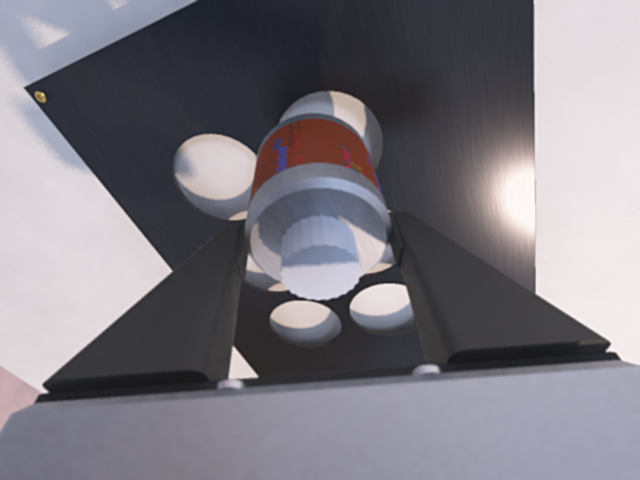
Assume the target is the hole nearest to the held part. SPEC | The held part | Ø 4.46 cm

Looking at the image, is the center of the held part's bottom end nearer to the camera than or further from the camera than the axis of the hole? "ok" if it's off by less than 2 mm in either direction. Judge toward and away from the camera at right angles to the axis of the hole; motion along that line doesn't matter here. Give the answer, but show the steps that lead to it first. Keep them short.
Leading end at [313, 166], hole at [328, 148]
Gap along the axis ≈ 12.3 mm
Pushed straight in, it lands at [316, 153]
Its miss has a component of 7.9 px further from the camera
Scale that way ≈ 2.22 px/mm
Offset = 7.9 / 2.22 = 3.6 mm
Answer: Further

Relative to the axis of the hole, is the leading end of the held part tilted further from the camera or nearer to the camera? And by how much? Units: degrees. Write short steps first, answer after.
Leading end at [313, 166]
50 mm back along its center line: [319, 252]
If it were straight, that would be at [294, 242]
The difference has a component of 6.2 px further from the camera
At about 2.66 px/mm, that's 6.2 / 2.66 = 2.3 mm
Its back end leans asin(2.3 / 50) = 3° that way, so its leading end points nearer to the camera
Answer: Nearer, 3 deg

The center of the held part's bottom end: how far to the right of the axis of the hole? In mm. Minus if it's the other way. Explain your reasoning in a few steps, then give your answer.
Leading end at [313, 166], hole at [328, 148]
Gap along the axis ≈ 12.3 mm
Pushed straight in, it lands at [316, 153]
Its miss has a component of 10.8 px to the left
Scale that way ≈ 2.34 px/mm
Offset = 10.8 / 2.34 = 4.6 mm
Answer: -4.6

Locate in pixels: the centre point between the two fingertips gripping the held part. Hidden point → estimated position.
[317, 226]

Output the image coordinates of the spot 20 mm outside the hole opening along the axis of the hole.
[324, 169]

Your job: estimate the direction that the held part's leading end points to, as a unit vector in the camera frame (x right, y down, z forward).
[-0.05, -0.67, 0.74]
